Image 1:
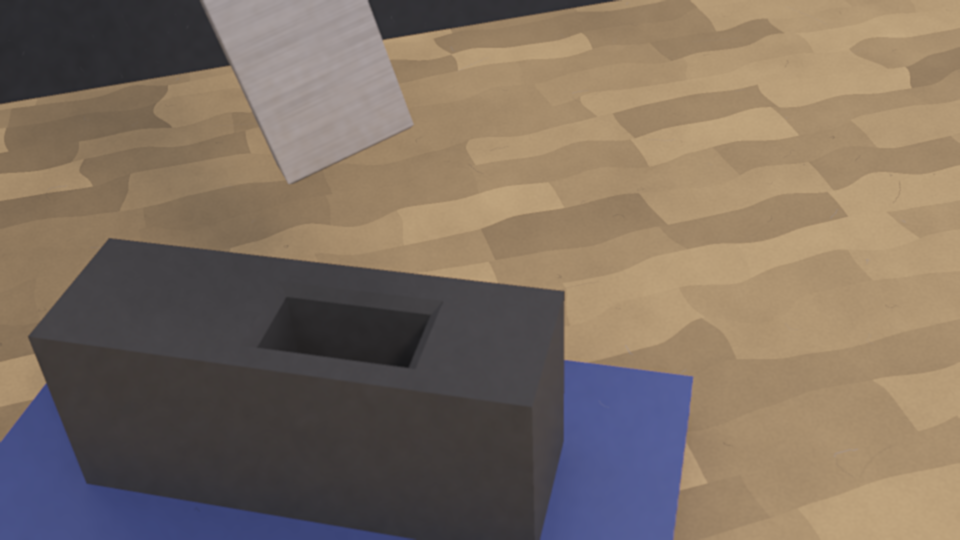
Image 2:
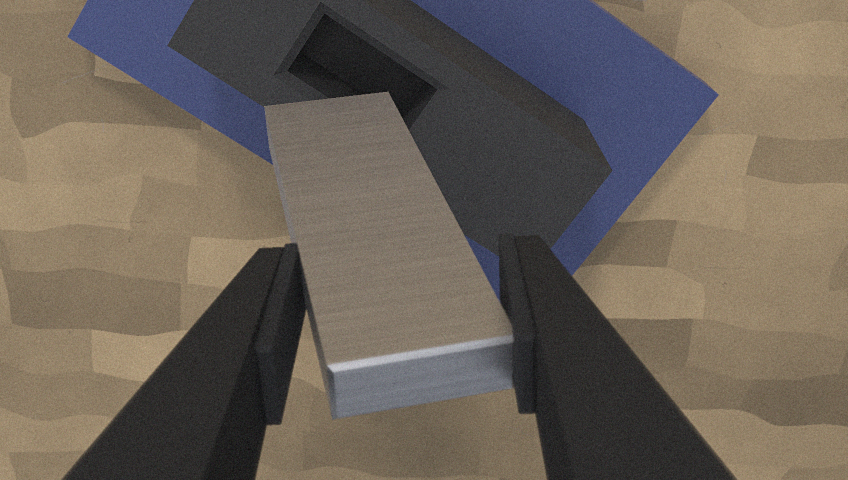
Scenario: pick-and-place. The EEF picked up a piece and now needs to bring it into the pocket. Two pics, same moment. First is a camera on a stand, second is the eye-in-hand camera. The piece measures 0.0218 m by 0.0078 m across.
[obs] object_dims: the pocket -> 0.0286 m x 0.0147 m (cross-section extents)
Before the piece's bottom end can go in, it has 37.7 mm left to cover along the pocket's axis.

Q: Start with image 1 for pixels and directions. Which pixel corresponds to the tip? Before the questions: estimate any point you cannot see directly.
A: [346, 148]

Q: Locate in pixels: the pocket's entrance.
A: [343, 322]

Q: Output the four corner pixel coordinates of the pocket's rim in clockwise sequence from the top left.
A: [284, 288], [430, 306], [407, 359], [254, 339]

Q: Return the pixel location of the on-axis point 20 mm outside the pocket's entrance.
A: [329, 234]

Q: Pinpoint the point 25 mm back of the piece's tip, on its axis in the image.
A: [286, 5]

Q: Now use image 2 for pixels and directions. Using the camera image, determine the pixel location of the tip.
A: [328, 118]

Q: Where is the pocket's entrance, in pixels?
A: [362, 82]

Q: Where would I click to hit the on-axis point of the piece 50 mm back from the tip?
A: [381, 261]

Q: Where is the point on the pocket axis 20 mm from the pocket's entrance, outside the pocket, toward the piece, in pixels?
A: [357, 107]

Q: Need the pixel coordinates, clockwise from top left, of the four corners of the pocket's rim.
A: [323, 15], [437, 91], [399, 146], [286, 73]

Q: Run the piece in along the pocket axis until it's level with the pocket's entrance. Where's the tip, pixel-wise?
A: [341, 68]

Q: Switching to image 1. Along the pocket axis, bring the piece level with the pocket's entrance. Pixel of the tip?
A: [371, 326]

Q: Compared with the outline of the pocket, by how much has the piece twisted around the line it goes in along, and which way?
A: Anticlockwise, 37°.

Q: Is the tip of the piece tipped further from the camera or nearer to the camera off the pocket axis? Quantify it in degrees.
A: Nearer, 5°

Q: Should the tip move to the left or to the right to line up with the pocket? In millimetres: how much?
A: Left, 4.8 mm

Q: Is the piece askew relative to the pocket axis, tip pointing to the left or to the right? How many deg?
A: Right, 13°

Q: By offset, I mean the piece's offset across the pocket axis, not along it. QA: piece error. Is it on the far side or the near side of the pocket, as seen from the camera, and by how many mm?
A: Near side, 2.2 mm

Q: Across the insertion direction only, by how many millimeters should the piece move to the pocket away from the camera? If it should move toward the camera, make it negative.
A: +2.2 mm

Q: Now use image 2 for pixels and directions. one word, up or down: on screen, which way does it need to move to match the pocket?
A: down

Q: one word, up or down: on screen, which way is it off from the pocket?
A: up
